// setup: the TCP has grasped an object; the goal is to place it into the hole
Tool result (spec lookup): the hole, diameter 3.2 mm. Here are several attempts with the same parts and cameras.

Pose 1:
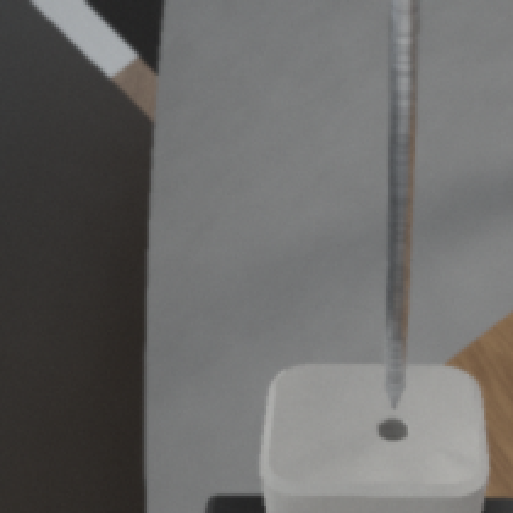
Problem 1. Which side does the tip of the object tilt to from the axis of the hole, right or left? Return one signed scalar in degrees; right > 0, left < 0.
0
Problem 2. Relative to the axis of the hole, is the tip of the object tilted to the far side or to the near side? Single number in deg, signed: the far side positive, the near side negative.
0

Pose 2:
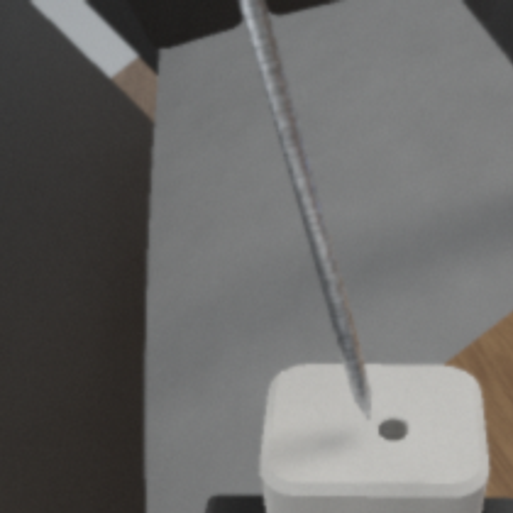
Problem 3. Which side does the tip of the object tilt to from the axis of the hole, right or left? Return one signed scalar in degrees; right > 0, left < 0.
13
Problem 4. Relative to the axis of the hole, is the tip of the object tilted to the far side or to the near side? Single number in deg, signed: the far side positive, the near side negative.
-13

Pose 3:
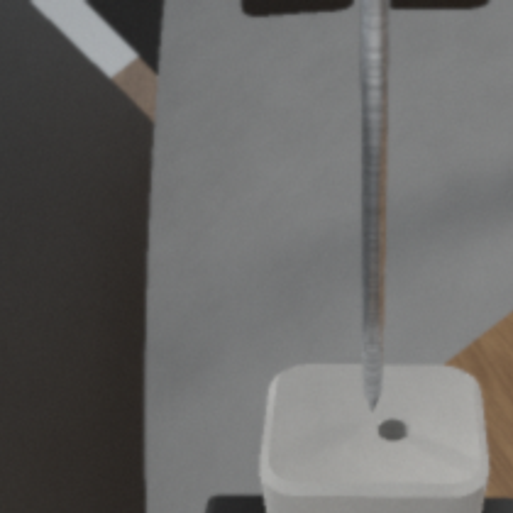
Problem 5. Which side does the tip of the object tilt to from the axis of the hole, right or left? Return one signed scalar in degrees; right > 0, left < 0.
0
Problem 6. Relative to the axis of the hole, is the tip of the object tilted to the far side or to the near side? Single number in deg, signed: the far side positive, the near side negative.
0

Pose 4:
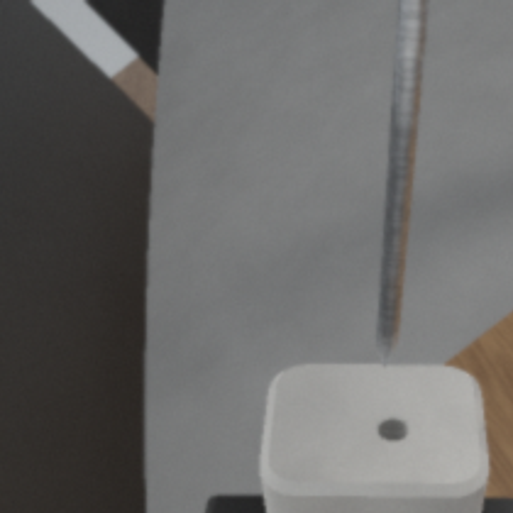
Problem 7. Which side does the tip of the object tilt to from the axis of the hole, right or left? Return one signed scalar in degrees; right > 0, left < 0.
-3
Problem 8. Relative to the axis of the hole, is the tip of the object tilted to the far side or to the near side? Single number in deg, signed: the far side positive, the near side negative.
0

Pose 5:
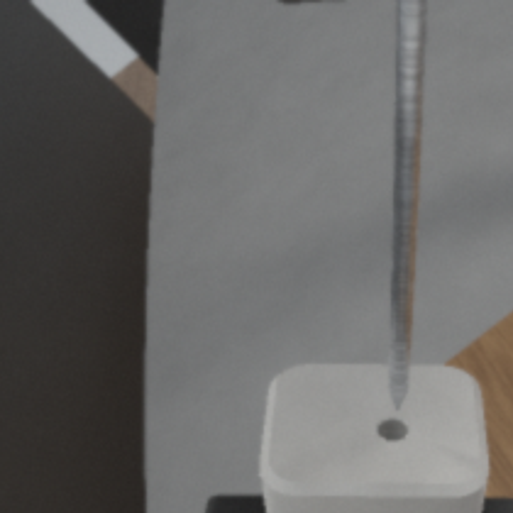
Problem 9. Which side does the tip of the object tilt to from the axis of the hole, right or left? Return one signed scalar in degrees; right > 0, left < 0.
0
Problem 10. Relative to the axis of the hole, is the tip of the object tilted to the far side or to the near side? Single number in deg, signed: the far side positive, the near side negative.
0
